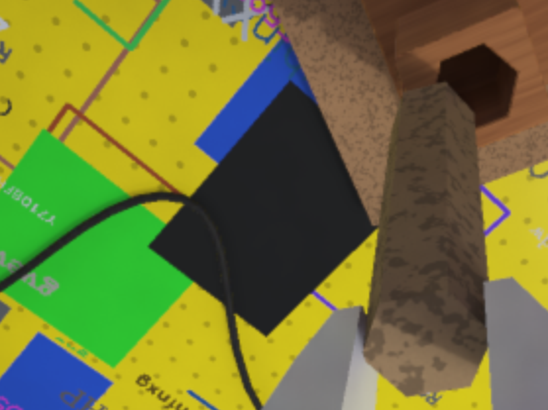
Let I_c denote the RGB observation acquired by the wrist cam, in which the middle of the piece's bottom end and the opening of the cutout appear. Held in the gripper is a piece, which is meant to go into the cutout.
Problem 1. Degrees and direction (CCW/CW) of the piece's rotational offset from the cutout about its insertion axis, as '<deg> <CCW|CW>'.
8 CW
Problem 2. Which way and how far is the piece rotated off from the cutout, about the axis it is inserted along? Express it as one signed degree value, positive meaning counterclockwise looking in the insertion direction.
-8°
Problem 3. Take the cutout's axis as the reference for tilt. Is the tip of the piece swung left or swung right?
It's swung right.
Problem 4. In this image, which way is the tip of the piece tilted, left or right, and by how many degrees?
Right, 2 degrees
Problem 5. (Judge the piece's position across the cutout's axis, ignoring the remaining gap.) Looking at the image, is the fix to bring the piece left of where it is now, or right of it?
The fix is to bring it right.
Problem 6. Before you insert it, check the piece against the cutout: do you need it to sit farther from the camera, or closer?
Closer
